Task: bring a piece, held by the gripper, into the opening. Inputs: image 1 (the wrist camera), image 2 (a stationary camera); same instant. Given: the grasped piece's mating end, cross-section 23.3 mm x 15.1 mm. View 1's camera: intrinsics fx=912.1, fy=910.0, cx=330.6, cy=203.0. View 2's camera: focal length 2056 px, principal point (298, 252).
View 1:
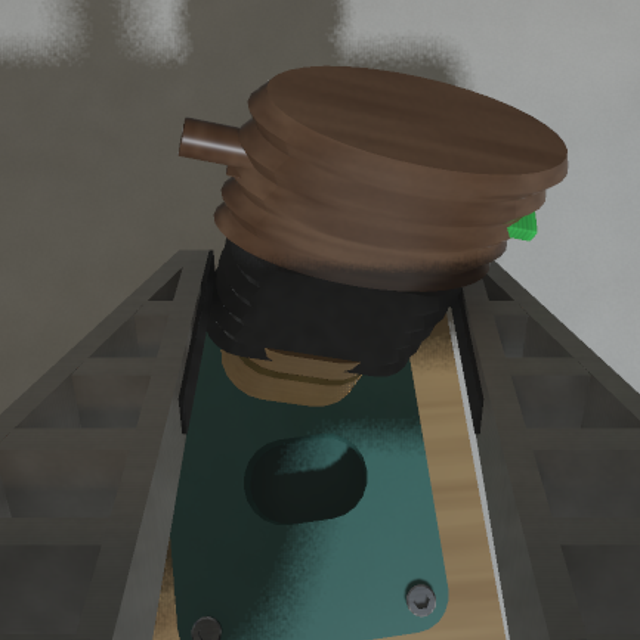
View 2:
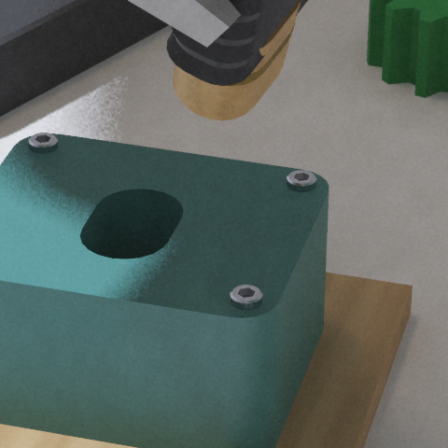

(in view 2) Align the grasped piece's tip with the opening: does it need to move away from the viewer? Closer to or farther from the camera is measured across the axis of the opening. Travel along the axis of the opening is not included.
yes

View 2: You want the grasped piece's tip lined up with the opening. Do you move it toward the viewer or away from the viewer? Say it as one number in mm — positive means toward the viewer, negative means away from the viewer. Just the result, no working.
-5.7

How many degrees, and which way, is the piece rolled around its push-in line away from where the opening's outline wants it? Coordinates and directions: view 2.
12° clockwise.

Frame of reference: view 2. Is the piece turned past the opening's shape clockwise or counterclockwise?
clockwise

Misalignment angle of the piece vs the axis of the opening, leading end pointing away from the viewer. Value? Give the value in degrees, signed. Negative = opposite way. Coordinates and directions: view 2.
21

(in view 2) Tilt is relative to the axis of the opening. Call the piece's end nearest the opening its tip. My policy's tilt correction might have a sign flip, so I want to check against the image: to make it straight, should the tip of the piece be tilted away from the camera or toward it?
The tip should be tilted toward the camera.

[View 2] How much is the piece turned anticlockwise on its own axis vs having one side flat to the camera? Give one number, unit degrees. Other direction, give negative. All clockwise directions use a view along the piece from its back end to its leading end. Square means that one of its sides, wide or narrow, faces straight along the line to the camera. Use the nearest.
-19

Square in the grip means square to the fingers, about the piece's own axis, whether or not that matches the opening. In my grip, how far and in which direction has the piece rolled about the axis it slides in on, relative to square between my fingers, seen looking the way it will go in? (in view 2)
2° clockwise

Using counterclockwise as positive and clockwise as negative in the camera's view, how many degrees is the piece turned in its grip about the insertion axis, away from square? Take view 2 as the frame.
-2°

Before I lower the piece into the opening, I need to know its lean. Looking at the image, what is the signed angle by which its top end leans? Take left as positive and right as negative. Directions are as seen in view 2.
-8°
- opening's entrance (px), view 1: (305, 478)
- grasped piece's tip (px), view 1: (288, 362)
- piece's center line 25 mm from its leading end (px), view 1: (327, 291)
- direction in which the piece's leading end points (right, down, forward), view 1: [-0.26, 0.55, 0.79]
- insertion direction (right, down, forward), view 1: [0.01, 0.31, 0.95]
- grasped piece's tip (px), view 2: (227, 73)
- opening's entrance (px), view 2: (132, 223)
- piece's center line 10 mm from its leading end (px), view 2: (237, 34)
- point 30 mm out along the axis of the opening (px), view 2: (129, 76)
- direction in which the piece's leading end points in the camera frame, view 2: [-0.18, 0.58, 0.79]
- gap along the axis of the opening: 33.6 mm
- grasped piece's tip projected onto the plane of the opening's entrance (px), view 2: (226, 239)
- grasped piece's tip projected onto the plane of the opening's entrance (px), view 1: (297, 387)
